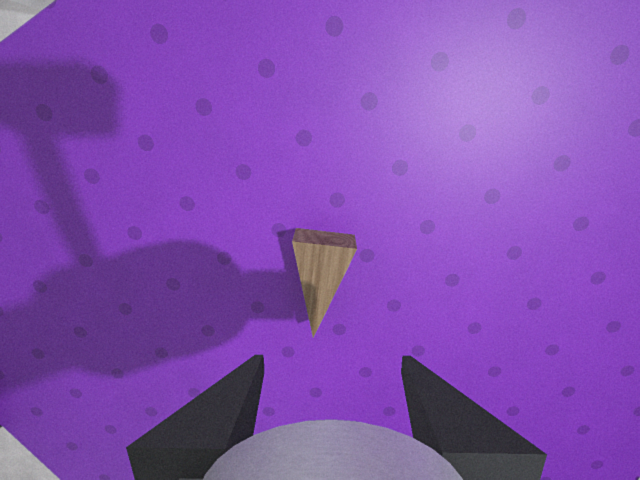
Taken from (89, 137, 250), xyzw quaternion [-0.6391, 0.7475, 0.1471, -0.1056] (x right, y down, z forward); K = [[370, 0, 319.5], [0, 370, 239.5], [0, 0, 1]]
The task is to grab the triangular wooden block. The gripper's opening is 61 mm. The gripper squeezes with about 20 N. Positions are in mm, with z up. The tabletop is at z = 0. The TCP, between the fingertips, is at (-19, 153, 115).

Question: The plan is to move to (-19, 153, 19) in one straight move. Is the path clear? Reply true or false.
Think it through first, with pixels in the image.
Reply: Path of the gripper's tip: (332, 363) to (332, 269)
Height above the table: 115 mm to 19 mm
Nothing is in the way.
Answer: true

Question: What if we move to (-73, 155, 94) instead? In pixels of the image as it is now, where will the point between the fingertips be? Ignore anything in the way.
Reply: (343, 416)

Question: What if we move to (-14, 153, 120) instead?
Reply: (330, 359)

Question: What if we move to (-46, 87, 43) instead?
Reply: (441, 309)

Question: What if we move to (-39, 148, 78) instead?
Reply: (347, 345)
